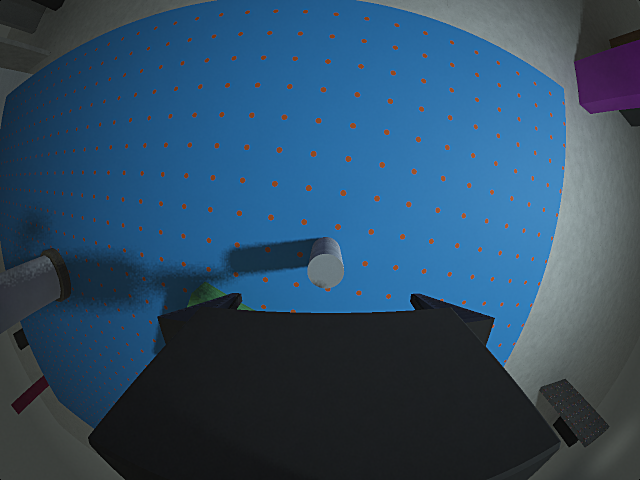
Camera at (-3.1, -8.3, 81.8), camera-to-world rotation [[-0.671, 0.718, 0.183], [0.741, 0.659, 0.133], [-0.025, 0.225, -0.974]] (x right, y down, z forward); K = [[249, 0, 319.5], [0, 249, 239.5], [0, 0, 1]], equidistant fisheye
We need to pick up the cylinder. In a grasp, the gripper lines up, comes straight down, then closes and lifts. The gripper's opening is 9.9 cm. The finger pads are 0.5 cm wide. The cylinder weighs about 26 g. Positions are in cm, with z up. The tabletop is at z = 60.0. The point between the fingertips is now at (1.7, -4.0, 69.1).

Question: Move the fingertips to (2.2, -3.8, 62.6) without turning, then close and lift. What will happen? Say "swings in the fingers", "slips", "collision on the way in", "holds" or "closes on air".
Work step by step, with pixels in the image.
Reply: Open fingertips: (264, 269) and (383, 269)
Their height above the table: 2.6 cm
Way in: clear.
The fingers overlap it by 2.8 cm from their tips.
Width at the pads: 2.3 cm
Once gripped, the pads press on it about 15° from head-on.
Weight: about 26 g
Center of mass: (325, 259), 0.9 cm horizontally from the middle of where it's gripped
The pads can hold that.
Answer: holds

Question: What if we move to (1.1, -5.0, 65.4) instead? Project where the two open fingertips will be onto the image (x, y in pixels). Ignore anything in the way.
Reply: (251, 261) and (391, 261)

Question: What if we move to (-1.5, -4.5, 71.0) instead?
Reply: (259, 266) and (459, 264)

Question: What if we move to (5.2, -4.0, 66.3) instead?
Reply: (228, 310) and (362, 314)

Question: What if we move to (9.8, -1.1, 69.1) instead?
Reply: (217, 384) and (347, 394)

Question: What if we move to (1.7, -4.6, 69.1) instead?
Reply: (234, 290) and (404, 292)

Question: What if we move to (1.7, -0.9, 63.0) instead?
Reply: (294, 289) and (410, 287)

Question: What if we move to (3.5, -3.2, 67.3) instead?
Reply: (243, 309) and (388, 311)

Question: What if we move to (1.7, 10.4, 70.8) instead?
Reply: (401, 420) and (507, 395)
